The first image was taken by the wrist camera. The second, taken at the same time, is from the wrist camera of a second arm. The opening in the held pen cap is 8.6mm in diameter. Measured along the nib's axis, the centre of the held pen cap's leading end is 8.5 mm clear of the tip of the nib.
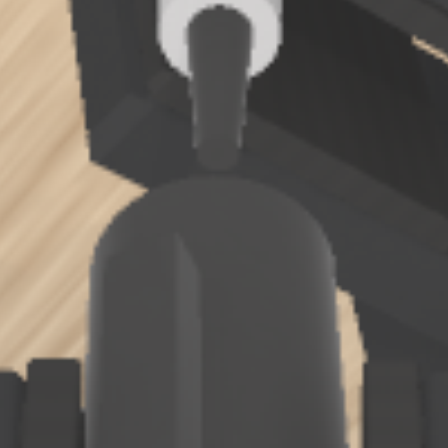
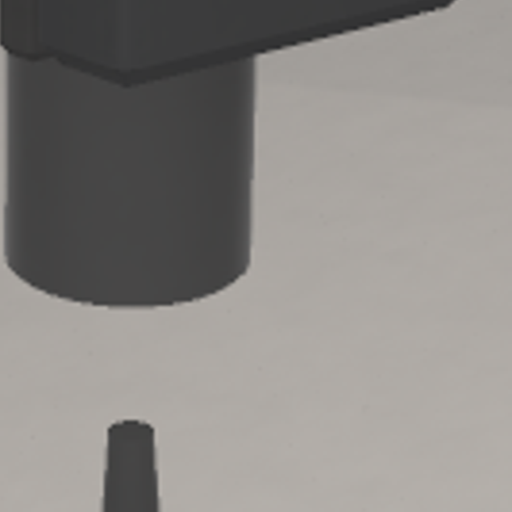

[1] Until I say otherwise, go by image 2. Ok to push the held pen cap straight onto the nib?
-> Yes. It's lined up and straight, so push it straight on.
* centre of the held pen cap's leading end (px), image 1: (212, 271)
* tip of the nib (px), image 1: (218, 153)
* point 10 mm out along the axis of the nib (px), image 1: (216, 292)
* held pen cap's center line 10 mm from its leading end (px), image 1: (215, 429)
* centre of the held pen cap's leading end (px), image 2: (127, 259)
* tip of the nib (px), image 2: (130, 430)
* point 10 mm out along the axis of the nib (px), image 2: (130, 231)
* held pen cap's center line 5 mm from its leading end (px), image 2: (129, 159)
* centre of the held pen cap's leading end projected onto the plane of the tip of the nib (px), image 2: (127, 429)
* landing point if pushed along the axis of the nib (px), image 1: (214, 154)
